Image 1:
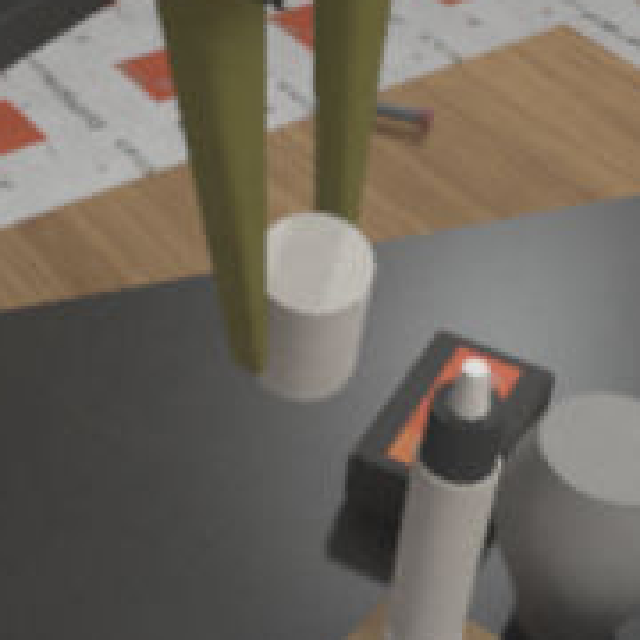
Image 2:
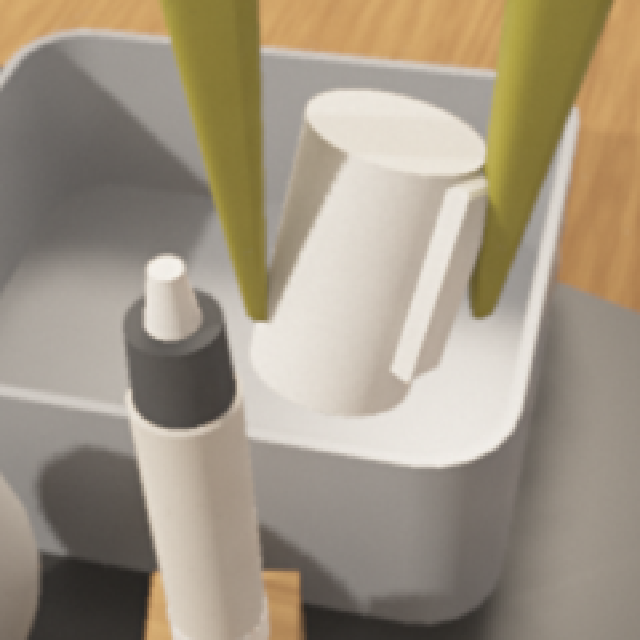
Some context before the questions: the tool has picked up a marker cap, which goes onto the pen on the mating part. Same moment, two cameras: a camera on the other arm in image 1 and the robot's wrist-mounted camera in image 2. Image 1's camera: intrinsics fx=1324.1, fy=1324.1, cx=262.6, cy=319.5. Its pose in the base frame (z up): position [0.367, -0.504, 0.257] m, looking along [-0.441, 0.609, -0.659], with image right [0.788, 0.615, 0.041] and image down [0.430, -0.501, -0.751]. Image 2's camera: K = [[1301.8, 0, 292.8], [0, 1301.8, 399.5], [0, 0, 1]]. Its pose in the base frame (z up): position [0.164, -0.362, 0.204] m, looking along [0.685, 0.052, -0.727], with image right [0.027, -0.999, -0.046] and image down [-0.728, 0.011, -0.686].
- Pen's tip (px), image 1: (475, 367)
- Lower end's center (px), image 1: (302, 354)
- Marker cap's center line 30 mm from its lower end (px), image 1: (314, 263)
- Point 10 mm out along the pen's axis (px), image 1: (484, 326)
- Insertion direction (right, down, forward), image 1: [-0.04, 0.75, 0.66]
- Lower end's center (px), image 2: (330, 368)
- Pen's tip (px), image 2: (165, 268)
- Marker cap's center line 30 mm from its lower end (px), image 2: (396, 132)
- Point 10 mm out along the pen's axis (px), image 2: (156, 208)
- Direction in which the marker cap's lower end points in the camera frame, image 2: [-0.21, 0.80, 0.57]
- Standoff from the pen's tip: 5 mm
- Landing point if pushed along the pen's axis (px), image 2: (331, 396)
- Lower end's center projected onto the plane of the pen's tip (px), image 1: (300, 373)

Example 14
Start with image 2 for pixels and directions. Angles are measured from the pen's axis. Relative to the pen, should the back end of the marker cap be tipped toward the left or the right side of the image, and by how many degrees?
Toward the left side, 16 degrees

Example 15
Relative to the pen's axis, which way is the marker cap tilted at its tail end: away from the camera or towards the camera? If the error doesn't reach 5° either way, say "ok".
Away

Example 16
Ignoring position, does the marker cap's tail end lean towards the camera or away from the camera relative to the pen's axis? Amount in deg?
Away, 10°

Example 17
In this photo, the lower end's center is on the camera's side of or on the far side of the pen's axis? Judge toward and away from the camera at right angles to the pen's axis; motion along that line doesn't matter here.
Camera's side

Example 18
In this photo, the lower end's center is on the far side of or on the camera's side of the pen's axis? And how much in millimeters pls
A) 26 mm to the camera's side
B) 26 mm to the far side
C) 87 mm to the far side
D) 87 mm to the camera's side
A
